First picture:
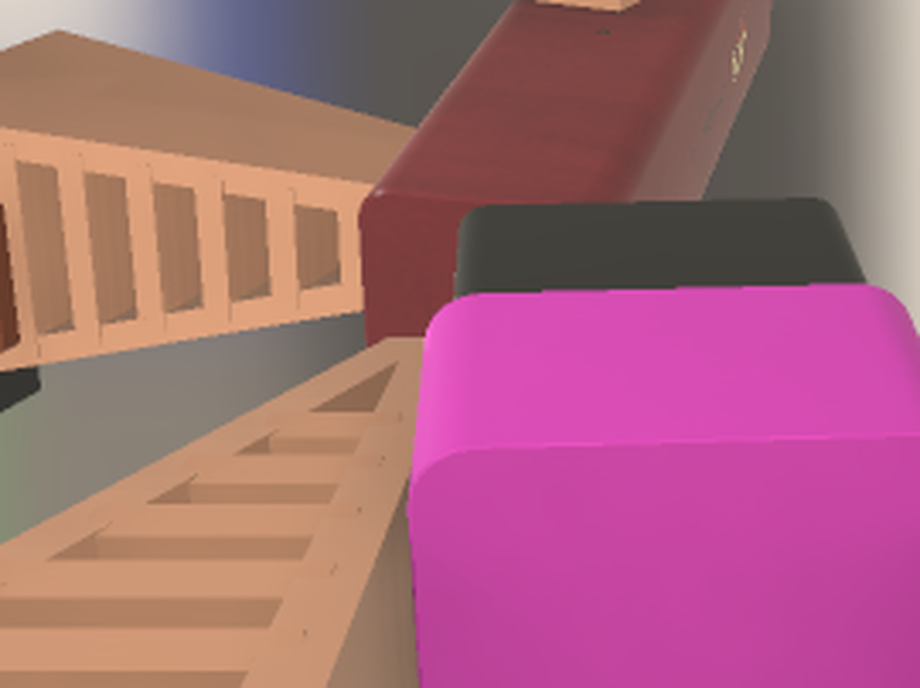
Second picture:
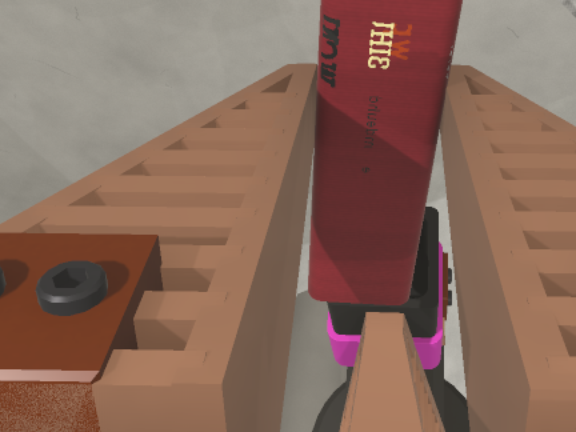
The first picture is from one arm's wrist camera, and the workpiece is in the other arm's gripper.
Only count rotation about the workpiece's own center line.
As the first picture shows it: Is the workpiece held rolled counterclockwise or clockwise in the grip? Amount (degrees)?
0°
